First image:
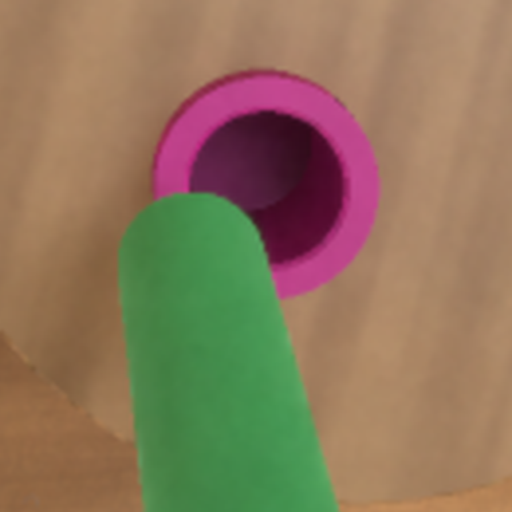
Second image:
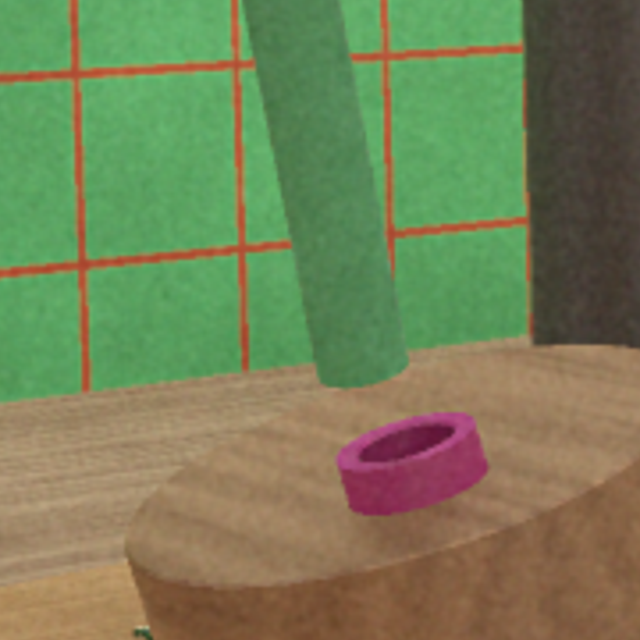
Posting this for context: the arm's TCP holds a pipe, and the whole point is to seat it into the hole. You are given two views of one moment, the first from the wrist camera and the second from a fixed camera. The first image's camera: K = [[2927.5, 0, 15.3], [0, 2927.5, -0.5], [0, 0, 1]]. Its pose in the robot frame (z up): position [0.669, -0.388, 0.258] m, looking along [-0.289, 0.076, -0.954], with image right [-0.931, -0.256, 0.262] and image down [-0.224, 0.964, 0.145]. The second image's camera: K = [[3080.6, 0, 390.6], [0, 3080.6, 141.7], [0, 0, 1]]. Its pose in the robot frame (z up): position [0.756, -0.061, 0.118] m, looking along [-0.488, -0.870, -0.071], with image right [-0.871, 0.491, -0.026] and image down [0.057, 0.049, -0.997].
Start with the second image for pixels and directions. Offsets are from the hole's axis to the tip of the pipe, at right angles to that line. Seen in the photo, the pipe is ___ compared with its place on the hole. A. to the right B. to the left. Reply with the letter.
B

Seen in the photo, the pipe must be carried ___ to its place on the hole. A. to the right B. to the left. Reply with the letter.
A

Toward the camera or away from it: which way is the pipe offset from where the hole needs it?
Toward

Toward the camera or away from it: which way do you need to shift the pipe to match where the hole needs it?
Away

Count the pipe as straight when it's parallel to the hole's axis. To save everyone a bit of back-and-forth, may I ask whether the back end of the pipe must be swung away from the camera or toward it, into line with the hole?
Away

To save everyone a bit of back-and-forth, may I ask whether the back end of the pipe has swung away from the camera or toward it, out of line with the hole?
Toward
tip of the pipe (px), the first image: (191, 263)
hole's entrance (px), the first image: (266, 188)
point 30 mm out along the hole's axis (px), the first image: (300, 254)
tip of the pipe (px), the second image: (363, 369)
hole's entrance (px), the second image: (405, 440)
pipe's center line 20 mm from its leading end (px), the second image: (330, 200)
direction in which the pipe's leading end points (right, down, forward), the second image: [0.18, 0.94, 0.29]
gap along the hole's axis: 11.3 mm
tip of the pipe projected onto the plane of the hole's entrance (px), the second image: (391, 463)
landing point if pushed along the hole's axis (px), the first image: (184, 238)
